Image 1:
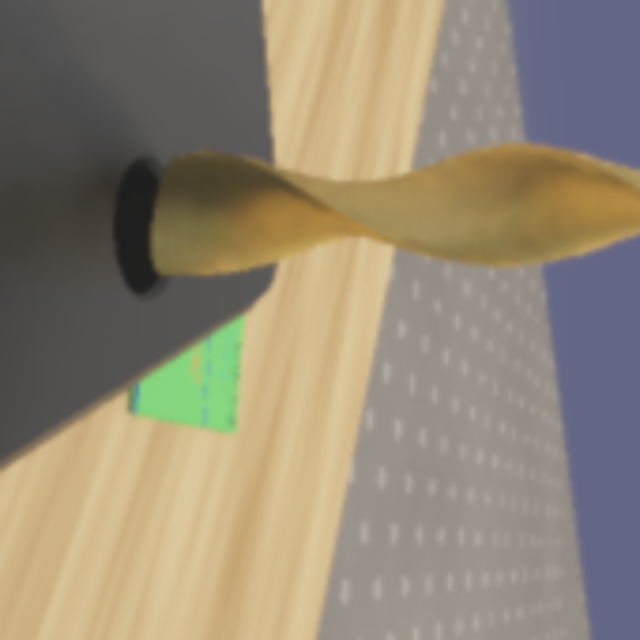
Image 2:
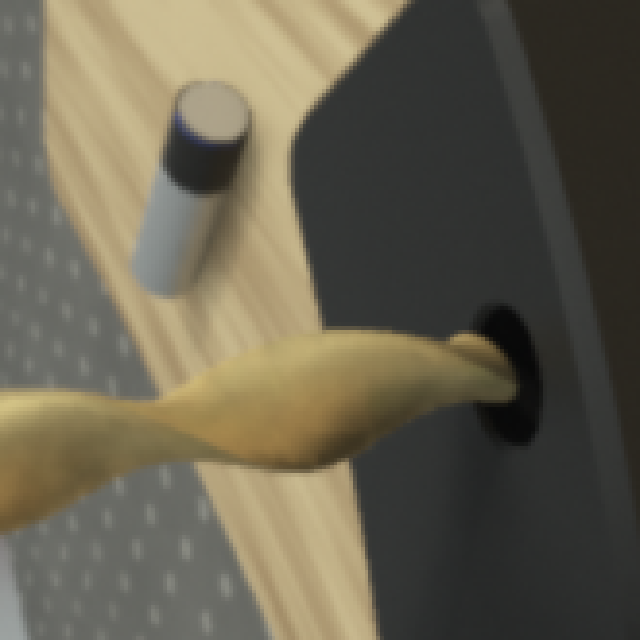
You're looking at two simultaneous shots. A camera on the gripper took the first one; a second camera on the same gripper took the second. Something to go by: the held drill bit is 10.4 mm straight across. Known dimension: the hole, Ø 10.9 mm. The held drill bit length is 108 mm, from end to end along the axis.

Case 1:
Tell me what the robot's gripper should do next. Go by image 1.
Move the held drill bit 1.1 mm down in the image and 1.1 mm closer to the camera. Then guide it straight in.
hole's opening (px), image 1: (147, 228)
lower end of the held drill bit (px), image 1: (168, 213)
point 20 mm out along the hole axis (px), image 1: (391, 216)
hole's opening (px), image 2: (503, 377)
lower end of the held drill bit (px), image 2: (482, 367)
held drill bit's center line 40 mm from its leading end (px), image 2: (16, 459)
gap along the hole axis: 1.2 mm
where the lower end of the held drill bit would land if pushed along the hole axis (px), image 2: (495, 364)
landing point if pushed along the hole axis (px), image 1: (153, 214)
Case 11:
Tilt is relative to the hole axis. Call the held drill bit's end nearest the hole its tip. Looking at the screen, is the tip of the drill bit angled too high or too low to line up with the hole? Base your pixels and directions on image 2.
Too high
